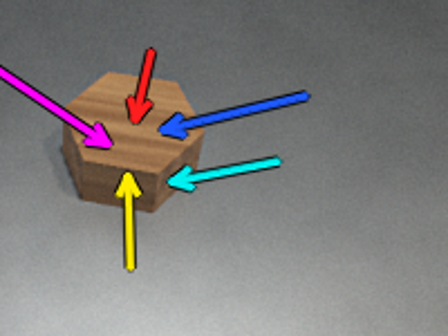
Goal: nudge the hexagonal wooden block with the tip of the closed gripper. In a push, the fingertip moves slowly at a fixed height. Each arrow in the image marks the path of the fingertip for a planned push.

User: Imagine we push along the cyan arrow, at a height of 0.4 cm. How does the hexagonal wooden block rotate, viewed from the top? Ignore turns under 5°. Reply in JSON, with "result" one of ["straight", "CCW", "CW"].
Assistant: {"result": "CW"}

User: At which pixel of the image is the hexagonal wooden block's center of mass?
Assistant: [130, 141]

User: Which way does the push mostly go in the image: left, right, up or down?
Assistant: left

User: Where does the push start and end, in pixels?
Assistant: From [277, 161] to [172, 182]
